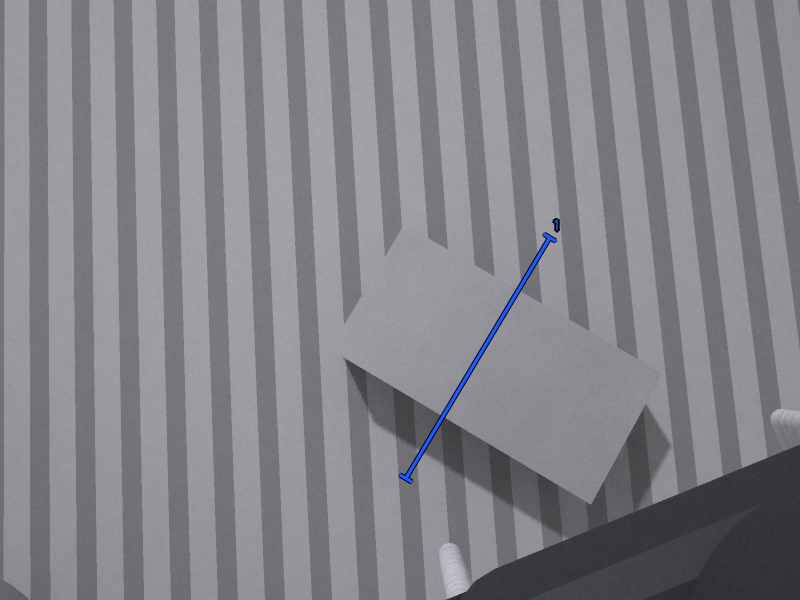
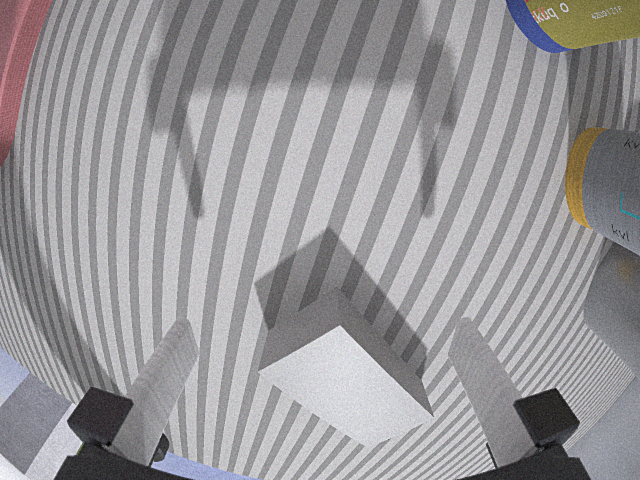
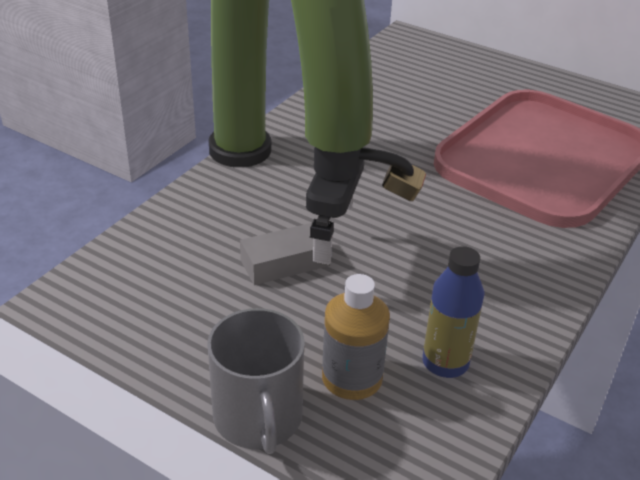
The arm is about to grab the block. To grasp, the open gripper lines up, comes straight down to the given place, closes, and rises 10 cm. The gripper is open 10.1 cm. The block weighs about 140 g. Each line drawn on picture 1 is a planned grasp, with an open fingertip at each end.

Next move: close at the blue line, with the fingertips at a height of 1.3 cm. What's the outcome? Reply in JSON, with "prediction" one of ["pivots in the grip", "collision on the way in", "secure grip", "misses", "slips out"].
{"prediction": "secure grip"}

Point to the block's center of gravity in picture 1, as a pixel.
(488, 361)
